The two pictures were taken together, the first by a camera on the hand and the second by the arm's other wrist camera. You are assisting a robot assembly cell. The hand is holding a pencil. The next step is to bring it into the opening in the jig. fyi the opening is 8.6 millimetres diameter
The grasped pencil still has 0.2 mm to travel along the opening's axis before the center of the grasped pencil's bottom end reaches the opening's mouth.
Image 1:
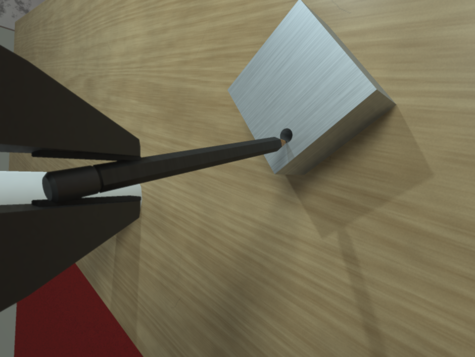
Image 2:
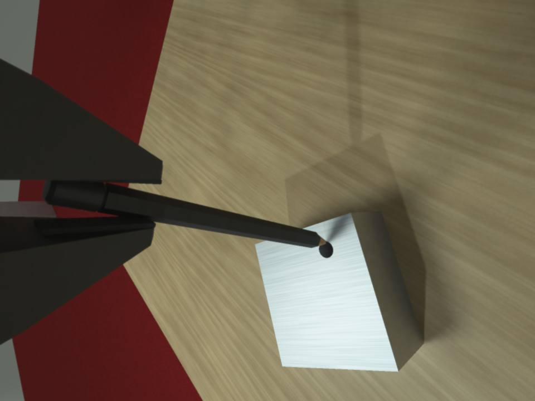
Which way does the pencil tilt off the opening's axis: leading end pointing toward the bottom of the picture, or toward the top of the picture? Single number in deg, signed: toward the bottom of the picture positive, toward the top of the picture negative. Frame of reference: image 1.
-10.0

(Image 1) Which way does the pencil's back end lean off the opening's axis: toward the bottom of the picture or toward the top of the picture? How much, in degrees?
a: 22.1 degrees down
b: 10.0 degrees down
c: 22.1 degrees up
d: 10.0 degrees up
b

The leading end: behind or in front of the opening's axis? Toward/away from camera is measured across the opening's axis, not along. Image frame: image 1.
In front

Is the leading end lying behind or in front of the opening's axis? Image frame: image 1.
In front

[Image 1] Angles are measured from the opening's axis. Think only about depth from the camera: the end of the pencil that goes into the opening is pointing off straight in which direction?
Away from the camera

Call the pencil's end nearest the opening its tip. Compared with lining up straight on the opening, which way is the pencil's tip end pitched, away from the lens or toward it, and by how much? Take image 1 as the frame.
Away from the lens, 6.3°
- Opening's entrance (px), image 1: (286, 135)
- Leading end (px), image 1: (286, 142)
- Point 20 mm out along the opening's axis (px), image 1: (265, 131)
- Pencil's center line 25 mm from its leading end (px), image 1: (262, 146)
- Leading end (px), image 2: (326, 242)
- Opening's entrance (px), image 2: (325, 249)
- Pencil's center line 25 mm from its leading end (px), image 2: (297, 236)
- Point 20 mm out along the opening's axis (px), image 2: (302, 254)
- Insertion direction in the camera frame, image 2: [0.68, 0.00, 0.73]
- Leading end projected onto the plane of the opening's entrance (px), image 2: (327, 242)
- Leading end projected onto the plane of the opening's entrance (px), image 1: (286, 142)

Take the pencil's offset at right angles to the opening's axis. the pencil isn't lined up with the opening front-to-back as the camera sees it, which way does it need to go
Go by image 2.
back, away from the camera
